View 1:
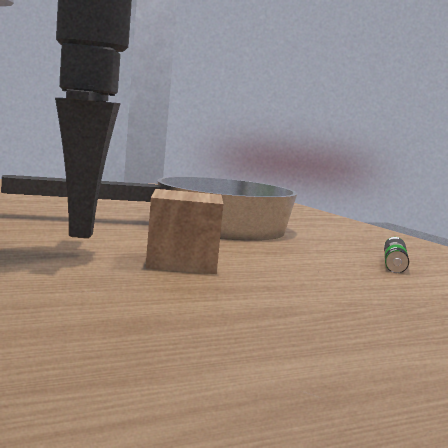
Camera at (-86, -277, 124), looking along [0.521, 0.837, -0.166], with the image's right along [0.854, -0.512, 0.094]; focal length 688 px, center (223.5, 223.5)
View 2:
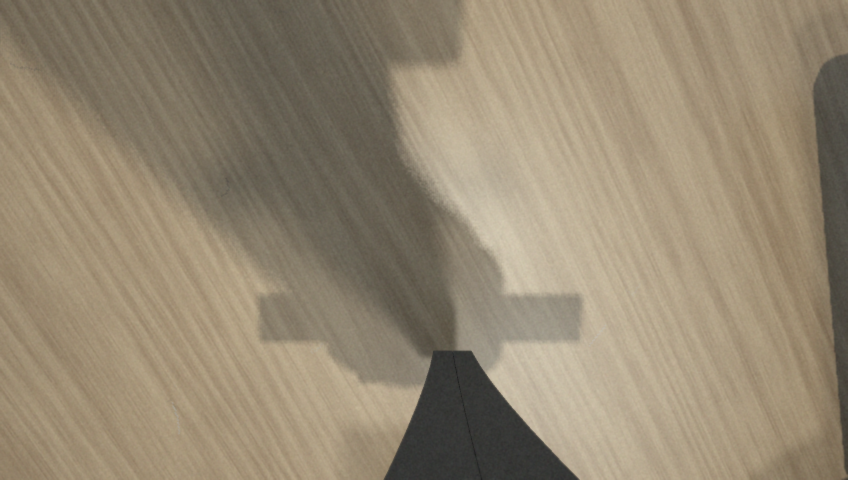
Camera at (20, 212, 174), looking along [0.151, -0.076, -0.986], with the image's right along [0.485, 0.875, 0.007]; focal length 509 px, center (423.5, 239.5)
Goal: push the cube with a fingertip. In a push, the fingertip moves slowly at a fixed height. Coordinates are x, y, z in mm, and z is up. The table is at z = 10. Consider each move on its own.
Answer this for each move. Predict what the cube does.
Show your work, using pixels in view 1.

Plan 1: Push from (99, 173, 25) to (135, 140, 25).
Center of mass: (185, 229)
Path: (108, 237) to (174, 246)
Looking along the push, its line passes 17 mm right of the center of mass.
Pushing on the right turns it counterclockwise.
Answer: It slides, and turns counterclockwise by about 15° (seen from above).

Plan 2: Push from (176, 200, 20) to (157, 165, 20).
Center of mass: (185, 229)
Path: (185, 234) to (184, 244)
The line of the push goes through the center of mass.
That leaves almost no lever to turn it.
Answer: It slides along with almost no turn.

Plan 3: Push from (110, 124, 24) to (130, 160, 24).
Center of mass: (185, 229)
Path: (151, 253) to (155, 241)
Looking along the push, its line passes 21 mm left of the center of mass.
Pushing on the left turns it clockwise.
Answer: It slides, and turns clockwise by about 30° (seen from above).

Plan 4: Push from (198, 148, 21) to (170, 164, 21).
Center of mass: (185, 229)
Path: (243, 247) to (200, 243)
Looking along the push, its line passes 22 mm right of the center of mass.
Pushing on the right turns it counterclockwise.
Answer: It slides, and turns counterclockwise by about 20° (seen from above).

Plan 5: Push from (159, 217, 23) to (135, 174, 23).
Center of mass: (185, 229)
Path: (157, 227) to (153, 239)
Looking along the push, its line passes 23 mm right of the center of mass.
Pushing on the right turns it counterclockwise.
Answer: It slides, and turns counterclockwise by about 20° (seen from above).
